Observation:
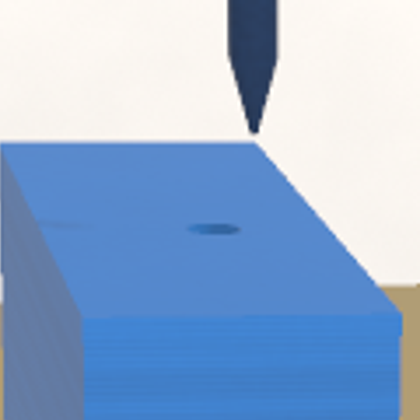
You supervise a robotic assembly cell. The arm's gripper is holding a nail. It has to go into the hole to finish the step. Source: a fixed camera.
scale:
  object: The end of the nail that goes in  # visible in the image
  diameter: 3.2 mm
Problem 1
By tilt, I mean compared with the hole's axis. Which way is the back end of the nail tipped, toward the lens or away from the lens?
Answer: Away from the lens
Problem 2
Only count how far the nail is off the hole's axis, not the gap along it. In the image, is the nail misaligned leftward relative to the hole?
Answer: No
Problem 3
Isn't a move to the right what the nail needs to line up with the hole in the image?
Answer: No
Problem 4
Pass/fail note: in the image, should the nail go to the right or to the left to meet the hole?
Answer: To the left
